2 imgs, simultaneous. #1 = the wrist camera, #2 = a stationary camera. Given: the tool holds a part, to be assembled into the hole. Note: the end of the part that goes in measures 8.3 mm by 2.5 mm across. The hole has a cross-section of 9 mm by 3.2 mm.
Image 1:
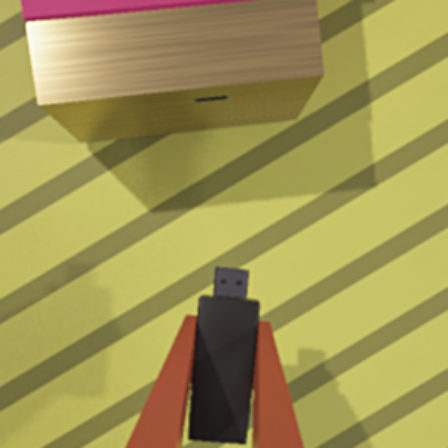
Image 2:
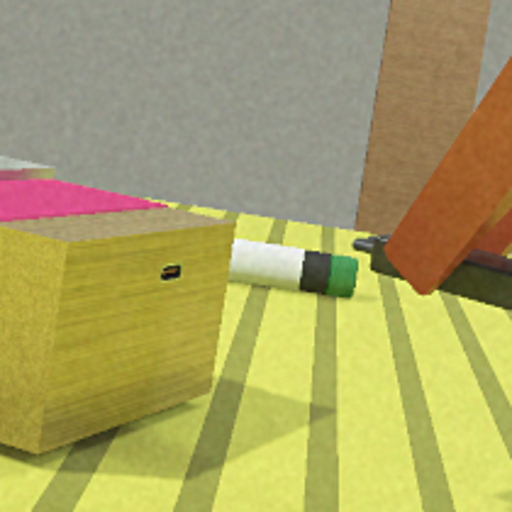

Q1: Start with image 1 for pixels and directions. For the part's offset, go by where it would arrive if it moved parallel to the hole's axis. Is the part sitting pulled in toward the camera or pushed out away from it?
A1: Pulled in toward the camera, 15.6 mm.
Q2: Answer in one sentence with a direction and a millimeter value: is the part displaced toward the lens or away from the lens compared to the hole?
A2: It is displaced 15.6 mm toward the lens.
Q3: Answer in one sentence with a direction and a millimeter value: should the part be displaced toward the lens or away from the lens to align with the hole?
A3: It should be displaced 15.6 mm away from the lens.
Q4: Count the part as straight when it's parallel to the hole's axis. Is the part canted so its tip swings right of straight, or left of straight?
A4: Right
